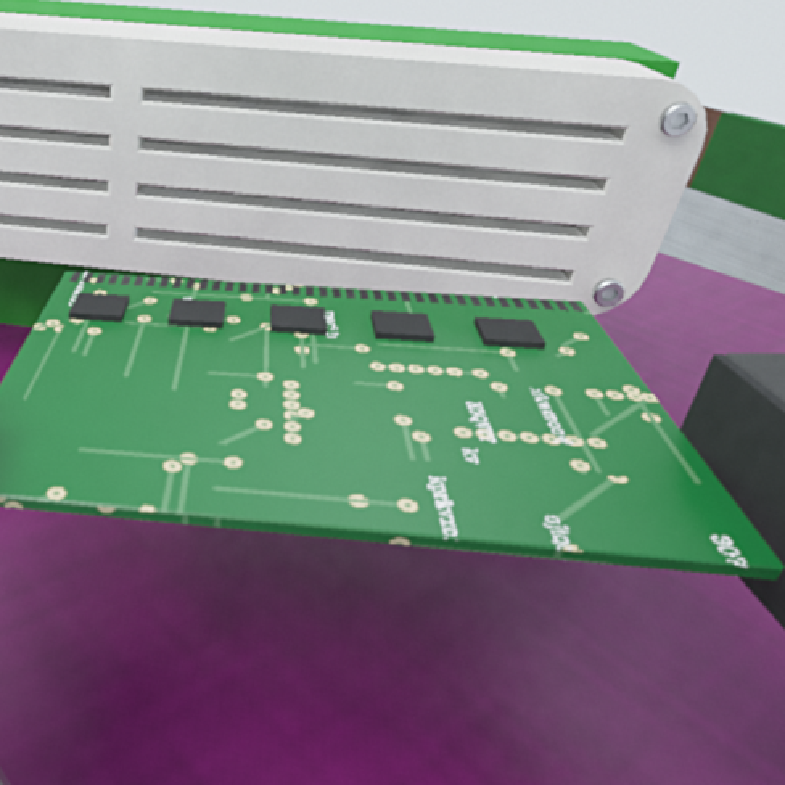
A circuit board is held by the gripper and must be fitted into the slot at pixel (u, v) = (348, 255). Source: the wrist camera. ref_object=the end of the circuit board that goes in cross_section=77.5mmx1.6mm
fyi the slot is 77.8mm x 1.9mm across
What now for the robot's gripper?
Twist the circuit board 3 degrees clockwise, as seen from its back end. Move the circuit board 6.4 mm right and 5.3 mm away from the camera. Then slide it straight in.
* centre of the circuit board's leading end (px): [313, 290]
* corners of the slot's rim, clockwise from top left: [143, 229], [565, 271], [562, 281], [142, 239]
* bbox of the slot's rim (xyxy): [142, 229, 565, 281]
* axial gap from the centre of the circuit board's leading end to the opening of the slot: 24.8 mm
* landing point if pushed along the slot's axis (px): [308, 234]
